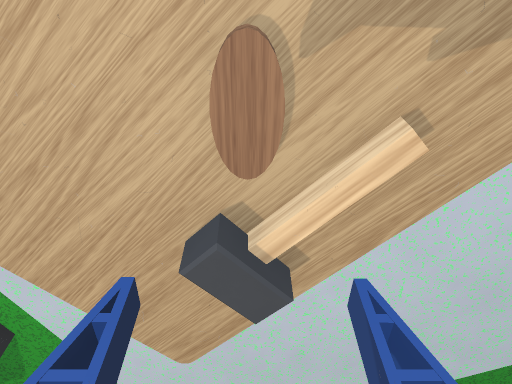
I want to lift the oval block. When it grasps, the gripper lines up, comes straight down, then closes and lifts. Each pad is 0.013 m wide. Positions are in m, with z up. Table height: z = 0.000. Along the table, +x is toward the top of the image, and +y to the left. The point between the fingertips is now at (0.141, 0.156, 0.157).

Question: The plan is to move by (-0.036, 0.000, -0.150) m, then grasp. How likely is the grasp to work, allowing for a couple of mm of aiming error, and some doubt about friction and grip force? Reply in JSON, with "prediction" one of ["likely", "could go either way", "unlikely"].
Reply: {"prediction": "could go either way"}

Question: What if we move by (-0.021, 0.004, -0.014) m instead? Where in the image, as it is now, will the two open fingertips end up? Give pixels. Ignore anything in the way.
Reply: (146, 300) and (325, 301)

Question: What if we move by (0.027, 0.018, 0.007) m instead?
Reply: (48, 244) and (305, 246)

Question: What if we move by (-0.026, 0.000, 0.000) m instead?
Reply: (150, 339) and (340, 340)

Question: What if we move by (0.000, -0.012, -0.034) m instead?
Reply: (187, 228) and (358, 229)
